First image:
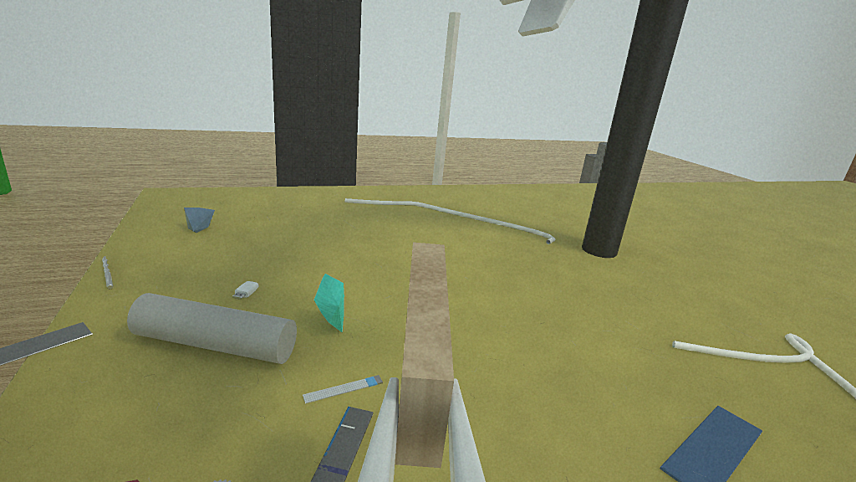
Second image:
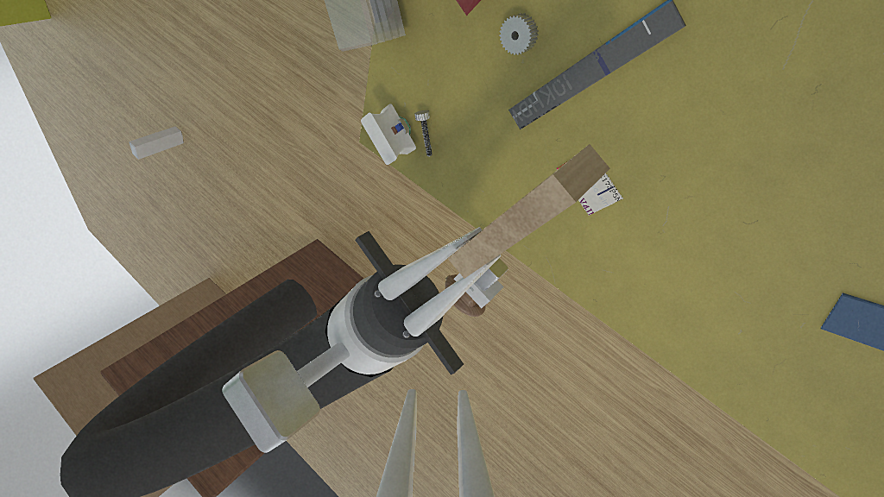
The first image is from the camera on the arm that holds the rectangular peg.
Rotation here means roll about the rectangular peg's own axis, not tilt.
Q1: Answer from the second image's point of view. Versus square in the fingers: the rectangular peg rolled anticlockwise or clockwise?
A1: Anticlockwise
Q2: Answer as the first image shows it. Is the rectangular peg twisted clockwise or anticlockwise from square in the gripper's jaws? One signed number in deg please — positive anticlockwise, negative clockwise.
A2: -4
